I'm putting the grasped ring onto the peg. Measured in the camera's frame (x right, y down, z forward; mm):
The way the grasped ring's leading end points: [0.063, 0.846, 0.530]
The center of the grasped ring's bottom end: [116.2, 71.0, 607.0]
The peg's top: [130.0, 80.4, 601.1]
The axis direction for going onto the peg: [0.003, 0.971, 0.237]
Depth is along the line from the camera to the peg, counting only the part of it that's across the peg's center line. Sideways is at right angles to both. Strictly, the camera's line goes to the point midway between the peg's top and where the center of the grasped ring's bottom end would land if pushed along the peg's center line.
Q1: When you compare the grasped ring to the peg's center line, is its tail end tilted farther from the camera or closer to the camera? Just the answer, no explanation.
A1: closer
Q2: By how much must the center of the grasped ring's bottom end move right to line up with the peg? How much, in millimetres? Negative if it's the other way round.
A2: 15
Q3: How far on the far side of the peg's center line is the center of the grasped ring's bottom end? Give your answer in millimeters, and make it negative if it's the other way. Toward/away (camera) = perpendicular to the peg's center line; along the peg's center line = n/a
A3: 5
